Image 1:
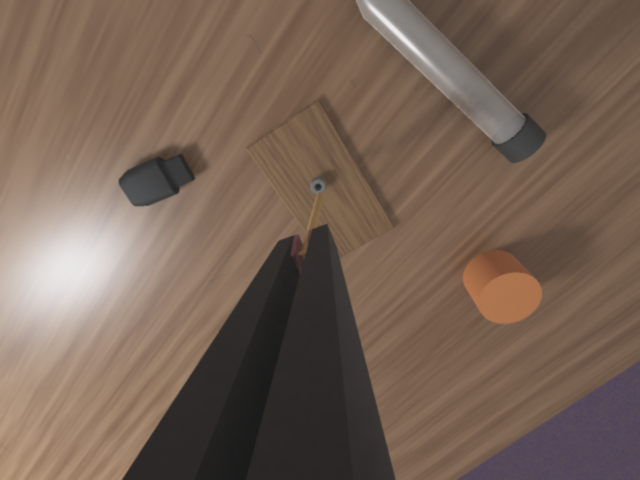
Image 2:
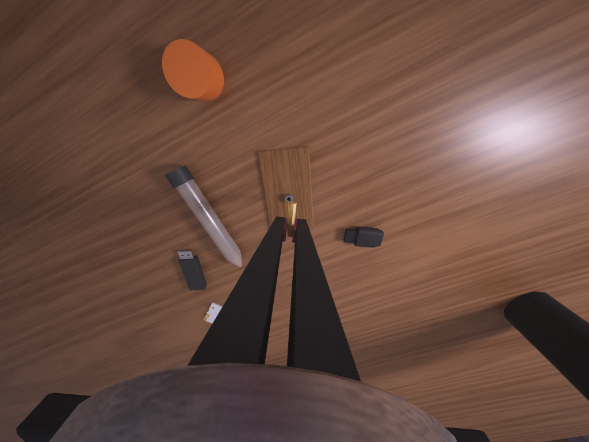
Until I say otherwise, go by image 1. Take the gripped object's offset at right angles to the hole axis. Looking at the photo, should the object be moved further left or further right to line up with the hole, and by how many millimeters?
Further left, 1.2 mm
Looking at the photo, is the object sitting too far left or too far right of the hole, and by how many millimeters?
Too far right, 1.2 mm
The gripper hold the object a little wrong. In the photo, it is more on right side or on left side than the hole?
Right side
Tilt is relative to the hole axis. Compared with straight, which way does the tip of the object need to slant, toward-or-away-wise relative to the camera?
Away from the camera
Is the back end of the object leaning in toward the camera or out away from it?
away
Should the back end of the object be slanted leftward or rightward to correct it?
It should be slanted rightward.
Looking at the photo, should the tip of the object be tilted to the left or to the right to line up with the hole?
To the left.
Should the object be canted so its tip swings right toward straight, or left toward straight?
Left
